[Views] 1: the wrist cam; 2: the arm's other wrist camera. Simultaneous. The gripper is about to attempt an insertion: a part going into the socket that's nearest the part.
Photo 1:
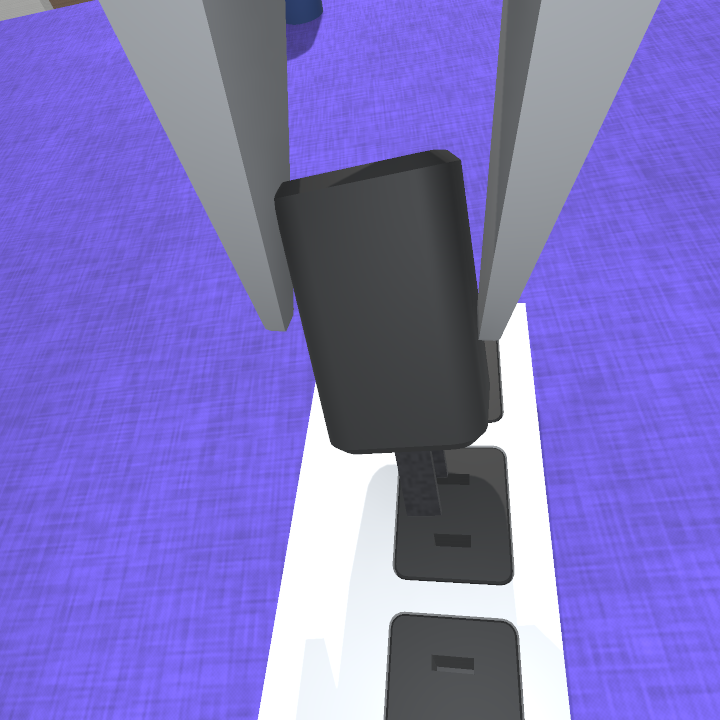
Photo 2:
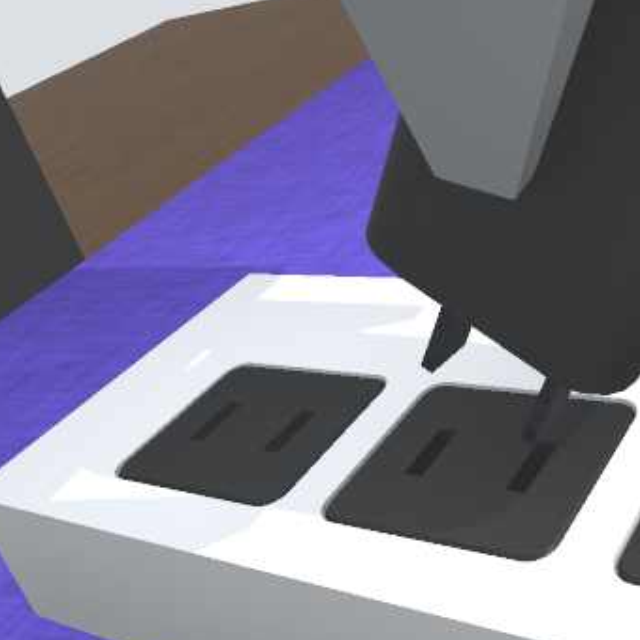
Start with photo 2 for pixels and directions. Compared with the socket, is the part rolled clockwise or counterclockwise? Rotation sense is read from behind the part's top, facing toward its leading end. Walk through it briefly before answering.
Across its leading end, its midline runs from [437, 353] to [546, 430]
Matched to the socket, that would run from [435, 354] to [547, 429]
So it's rolled about 2° clockwise
Answer: clockwise
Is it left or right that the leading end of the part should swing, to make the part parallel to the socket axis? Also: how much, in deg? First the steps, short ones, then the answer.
Leading end at [490, 391]
30 mm back along its center line: [584, 159]
If it were straight, that would be at [400, 131]
The difference has a component of 157.0 px right
At about 10.84 px/mm, that's 157.0 / 10.84 = 14.5 mm
Its top leans asin(14.5 / 30) = 29° that way, so its leading end points left
Answer: 29° right
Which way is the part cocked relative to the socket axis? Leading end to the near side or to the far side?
far side
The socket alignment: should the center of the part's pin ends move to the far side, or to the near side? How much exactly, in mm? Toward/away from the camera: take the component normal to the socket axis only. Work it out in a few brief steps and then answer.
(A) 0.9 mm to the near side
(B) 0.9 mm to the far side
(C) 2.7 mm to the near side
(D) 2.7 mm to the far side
Photo 2: leading end at [490, 391], socket at [479, 458]
Photo 1: leading end at [429, 495], socket at [452, 508]
Let g be the gap along the axis, d the offset away from photo 2's camera, and s the offset to the right in photo 2
s ≈ 3.4 mm
In photo 2 it looks 5.9 mm out along the axis: 0.81 g + 0.58 d - 0.01 s = 5.9
In photo 1 it looks 2.8 mm out along the axis: 0.35 g - 0.58 d + 0.74 s = 2.8
Solving: g = 5.4 mm, d = 2.7 mm
Answer: C
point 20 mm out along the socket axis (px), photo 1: [448, 466]
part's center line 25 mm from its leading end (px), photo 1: [407, 377]
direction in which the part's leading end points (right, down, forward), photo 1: [0.19, 0.93, 0.31]
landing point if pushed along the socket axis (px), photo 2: [504, 432]
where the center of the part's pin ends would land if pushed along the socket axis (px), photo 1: [430, 505]
